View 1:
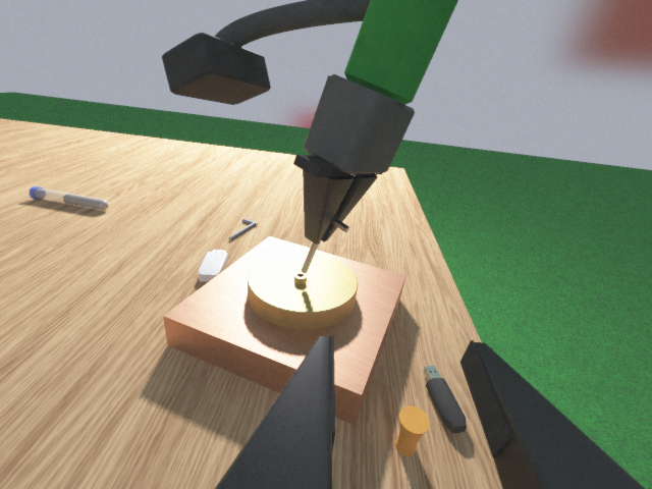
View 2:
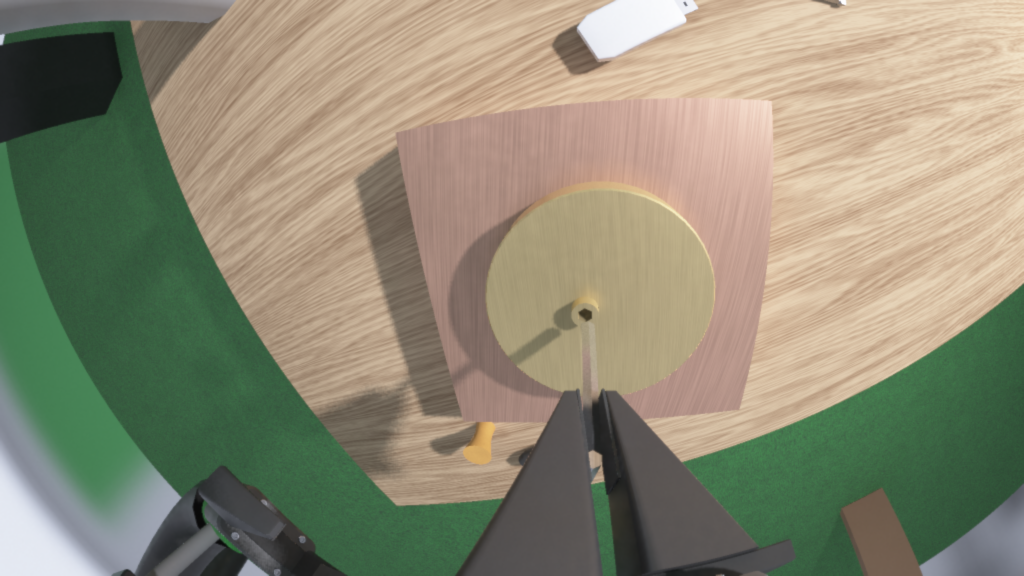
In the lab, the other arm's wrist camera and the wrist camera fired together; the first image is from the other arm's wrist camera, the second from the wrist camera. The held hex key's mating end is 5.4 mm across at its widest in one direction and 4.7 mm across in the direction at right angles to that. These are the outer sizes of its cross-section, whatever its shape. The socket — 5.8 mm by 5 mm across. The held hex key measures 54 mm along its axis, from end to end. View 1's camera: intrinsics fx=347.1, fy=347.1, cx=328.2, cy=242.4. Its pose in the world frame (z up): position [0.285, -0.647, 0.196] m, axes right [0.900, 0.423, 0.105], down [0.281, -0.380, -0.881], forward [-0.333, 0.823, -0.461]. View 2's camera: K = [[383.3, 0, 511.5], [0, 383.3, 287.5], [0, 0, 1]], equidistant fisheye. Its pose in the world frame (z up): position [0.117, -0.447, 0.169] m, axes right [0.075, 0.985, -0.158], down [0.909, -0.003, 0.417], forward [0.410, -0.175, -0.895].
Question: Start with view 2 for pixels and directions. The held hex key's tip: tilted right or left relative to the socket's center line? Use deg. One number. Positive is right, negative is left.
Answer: -1

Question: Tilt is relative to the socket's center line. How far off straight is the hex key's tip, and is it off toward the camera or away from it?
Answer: 15°, toward the camera

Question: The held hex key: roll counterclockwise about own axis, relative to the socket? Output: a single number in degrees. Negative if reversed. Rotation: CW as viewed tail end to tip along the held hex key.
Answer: -11

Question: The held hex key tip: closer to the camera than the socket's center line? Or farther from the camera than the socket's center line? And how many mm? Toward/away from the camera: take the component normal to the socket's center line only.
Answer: farther, 2.2 mm
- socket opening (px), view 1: [300, 275]
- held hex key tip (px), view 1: [303, 271]
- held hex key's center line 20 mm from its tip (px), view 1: [312, 251]
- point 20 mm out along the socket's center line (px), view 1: [302, 252]
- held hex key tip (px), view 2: [587, 325]
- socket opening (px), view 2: [585, 315]
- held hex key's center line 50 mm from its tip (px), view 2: [590, 458]
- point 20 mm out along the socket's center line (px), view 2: [585, 346]
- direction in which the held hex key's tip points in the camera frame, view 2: [0.11, -0.64, 0.76]
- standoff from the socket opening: 3.7 mm
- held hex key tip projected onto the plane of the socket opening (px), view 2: [587, 320]
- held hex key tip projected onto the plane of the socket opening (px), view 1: [303, 275]
